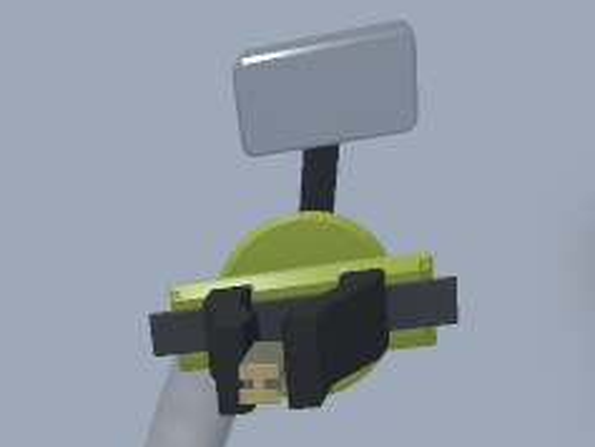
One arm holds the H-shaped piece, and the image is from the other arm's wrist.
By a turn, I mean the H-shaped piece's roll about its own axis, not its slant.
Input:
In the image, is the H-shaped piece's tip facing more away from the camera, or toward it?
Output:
toward
